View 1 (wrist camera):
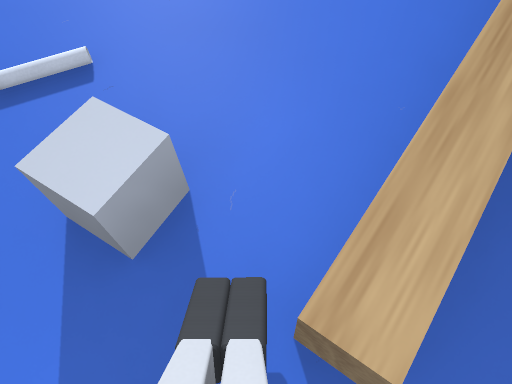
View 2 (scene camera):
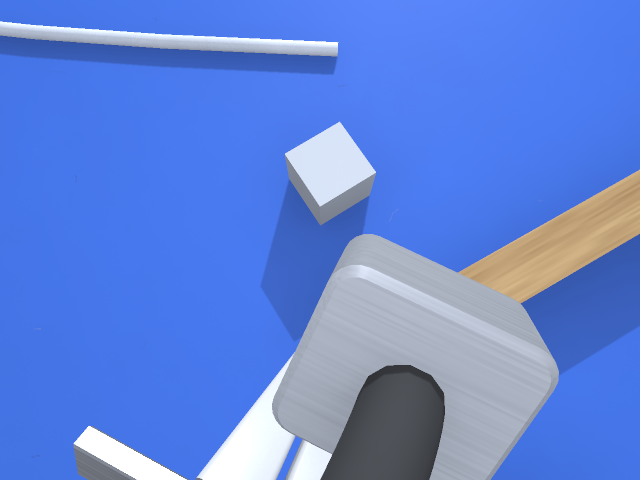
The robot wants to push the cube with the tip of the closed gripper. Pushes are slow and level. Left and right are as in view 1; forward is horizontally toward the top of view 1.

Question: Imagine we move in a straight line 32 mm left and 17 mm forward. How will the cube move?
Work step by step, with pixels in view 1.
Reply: The push goes from (231, 293) to (115, 231).
In view 1, it goes mostly left.
The center of mass is at (112, 179). Projected to the push's height, it's at (116, 184).
The push's line passes below the center of mass.
Pushing left, below the center of mass, turns it clockwise.
Answer: It slides, and turns clockwise by about 25° (seen from above).

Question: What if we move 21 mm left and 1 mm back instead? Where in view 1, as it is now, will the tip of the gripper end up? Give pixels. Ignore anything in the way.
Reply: (143, 298)

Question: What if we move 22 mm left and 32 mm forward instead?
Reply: (160, 182)
